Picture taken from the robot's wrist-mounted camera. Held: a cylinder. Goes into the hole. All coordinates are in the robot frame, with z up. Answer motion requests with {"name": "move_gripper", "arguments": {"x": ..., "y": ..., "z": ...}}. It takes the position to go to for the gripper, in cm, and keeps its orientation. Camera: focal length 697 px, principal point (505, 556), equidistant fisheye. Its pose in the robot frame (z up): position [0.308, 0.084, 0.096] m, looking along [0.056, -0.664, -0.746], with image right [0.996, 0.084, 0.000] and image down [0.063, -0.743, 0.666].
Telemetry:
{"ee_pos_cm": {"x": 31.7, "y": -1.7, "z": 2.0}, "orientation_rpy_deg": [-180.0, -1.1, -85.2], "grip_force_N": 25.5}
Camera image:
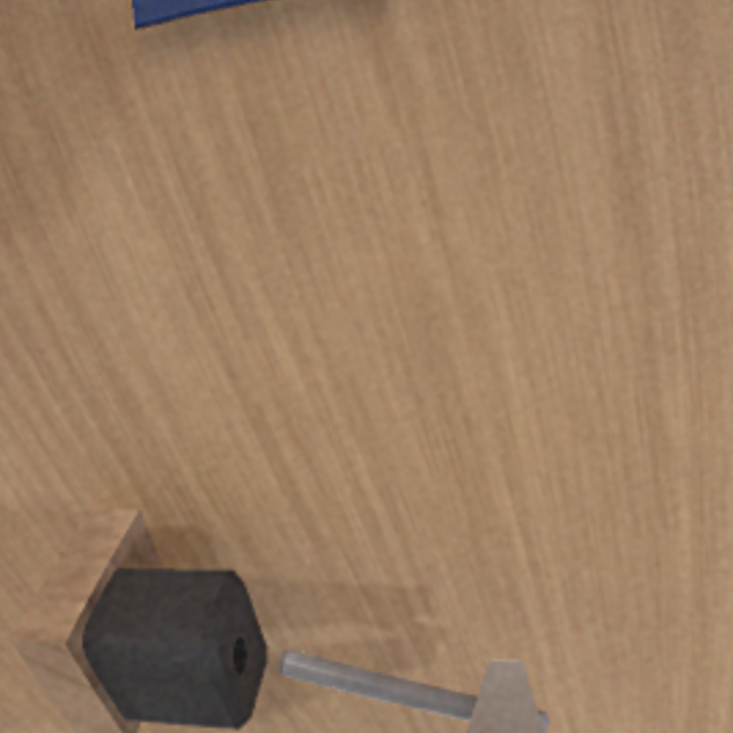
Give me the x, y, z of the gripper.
{"x": 31.7, "y": -1.7, "z": 2.0}
